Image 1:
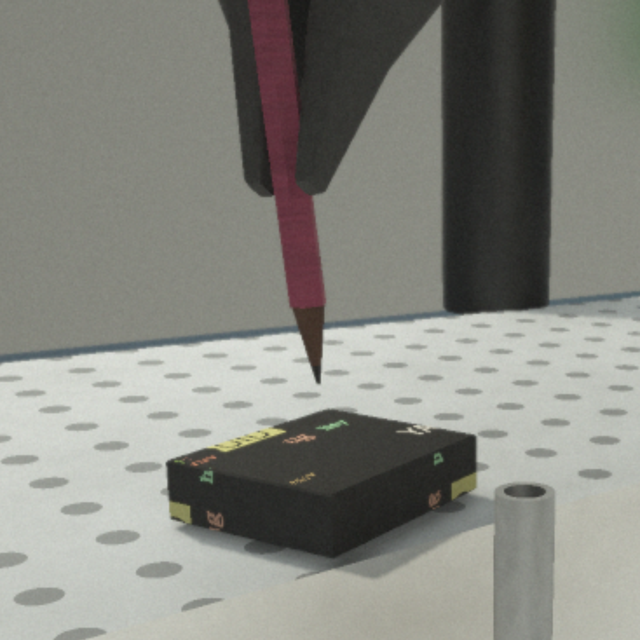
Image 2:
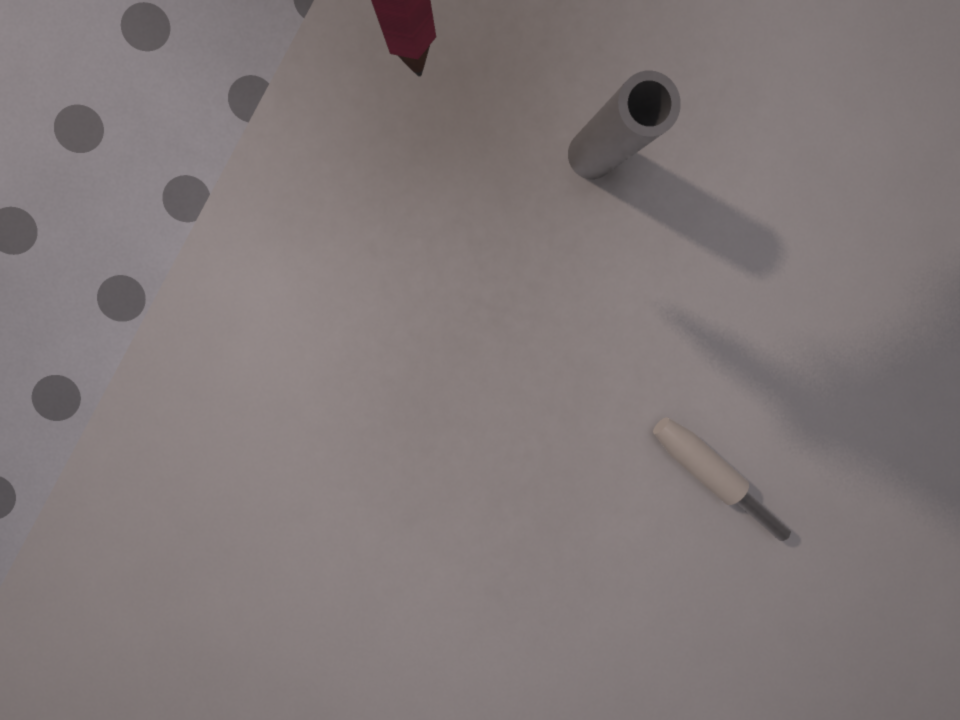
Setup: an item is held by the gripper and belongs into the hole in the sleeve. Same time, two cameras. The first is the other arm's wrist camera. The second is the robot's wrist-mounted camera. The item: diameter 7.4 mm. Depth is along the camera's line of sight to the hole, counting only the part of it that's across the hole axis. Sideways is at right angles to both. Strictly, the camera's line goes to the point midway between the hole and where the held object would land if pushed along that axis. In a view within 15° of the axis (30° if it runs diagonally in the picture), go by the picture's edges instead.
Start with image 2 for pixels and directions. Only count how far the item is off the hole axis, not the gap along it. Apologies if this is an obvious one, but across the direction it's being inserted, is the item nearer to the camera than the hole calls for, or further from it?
nearer

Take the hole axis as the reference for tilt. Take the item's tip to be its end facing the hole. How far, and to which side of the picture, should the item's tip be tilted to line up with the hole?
5° to the left

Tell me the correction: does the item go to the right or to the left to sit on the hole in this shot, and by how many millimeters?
To the right, 35 millimeters

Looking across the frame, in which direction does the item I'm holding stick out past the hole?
To the left.

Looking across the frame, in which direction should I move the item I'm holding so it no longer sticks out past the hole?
To the right.

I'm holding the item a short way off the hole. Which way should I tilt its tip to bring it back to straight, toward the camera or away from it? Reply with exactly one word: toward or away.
toward

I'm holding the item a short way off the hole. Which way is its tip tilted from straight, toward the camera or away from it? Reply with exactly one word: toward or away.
away
